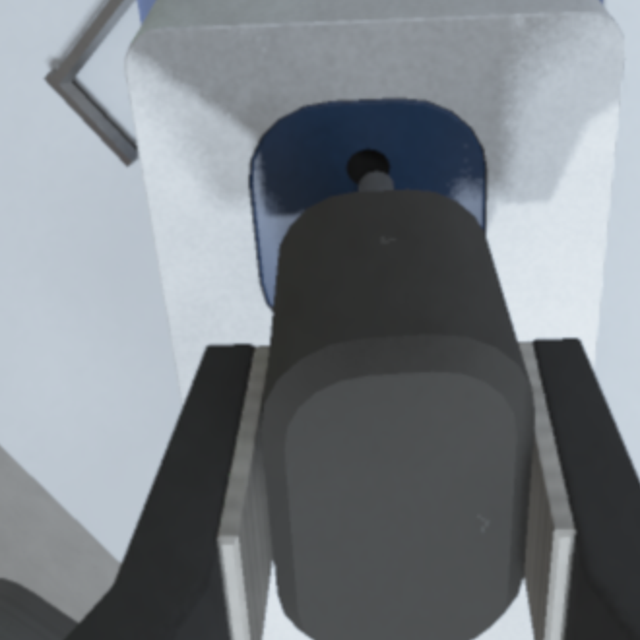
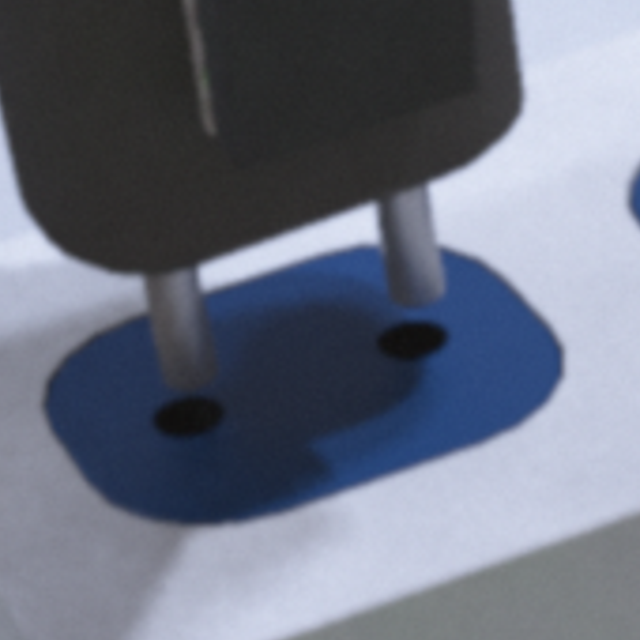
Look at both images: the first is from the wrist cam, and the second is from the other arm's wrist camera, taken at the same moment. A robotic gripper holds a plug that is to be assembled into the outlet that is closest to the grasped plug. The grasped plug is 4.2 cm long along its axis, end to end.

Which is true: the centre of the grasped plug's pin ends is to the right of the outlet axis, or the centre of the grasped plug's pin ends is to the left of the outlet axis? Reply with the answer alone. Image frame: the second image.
Right
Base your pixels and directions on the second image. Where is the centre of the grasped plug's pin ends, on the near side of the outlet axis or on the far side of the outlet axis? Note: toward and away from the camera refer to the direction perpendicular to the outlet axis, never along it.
Far side
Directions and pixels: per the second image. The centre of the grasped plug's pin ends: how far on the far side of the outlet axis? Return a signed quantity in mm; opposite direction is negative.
1.0
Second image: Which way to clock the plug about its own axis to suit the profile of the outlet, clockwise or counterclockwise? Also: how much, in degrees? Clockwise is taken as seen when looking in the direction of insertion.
Counterclockwise, 1 deg
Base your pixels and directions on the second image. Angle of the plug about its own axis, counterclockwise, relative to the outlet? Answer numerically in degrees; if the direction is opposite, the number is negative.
-1
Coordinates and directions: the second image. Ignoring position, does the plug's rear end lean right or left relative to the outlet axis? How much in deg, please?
Left, 2 deg
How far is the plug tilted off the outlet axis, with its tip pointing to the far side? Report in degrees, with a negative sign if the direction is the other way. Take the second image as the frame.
0
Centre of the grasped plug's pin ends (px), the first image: [377, 248]
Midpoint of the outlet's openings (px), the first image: [370, 229]
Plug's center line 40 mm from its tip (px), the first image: [400, 502]
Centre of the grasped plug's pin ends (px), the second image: [304, 337]
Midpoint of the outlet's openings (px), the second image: [301, 378]
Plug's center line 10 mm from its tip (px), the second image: [285, 227]
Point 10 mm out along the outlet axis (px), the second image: [286, 268]
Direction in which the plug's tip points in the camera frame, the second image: [0.18, 0.75, 0.64]
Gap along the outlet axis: 2.9 mm
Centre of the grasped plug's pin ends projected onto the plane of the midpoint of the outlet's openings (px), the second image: [309, 369]
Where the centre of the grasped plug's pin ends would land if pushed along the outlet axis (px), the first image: [376, 235]
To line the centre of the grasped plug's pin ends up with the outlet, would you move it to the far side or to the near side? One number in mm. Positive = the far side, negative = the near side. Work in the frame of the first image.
-1.0
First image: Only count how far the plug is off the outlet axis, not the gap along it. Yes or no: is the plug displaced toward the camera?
No
